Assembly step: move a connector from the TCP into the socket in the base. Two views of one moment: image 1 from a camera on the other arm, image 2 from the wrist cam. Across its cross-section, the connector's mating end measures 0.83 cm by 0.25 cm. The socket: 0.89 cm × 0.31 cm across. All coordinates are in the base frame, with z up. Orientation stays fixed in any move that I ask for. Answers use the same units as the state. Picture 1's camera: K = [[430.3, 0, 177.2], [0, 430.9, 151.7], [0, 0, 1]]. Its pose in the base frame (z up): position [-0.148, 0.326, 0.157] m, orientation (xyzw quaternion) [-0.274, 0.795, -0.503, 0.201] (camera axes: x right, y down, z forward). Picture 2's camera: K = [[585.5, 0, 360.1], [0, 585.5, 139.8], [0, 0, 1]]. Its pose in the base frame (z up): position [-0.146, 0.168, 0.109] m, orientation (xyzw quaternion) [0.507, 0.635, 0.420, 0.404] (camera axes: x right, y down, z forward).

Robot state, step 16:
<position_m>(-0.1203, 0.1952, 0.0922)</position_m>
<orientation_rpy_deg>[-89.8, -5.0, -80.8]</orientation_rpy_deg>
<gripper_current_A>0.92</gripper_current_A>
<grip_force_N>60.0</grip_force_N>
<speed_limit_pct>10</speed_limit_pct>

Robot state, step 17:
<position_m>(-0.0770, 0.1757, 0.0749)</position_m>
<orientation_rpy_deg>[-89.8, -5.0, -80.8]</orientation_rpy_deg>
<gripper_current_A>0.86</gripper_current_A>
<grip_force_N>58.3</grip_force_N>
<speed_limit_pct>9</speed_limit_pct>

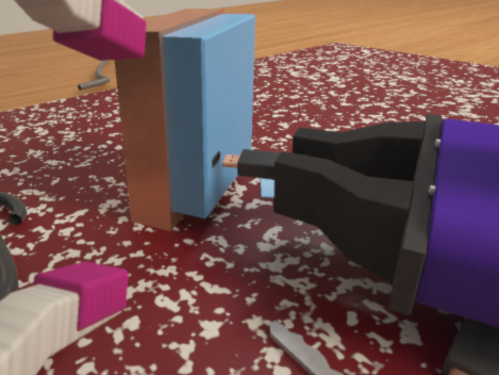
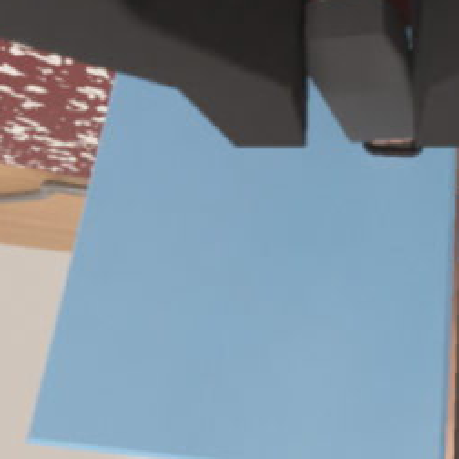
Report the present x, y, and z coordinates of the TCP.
(-0.0770, 0.1757, 0.0749)

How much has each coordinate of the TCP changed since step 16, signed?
(0.0433, -0.0195, -0.0173)
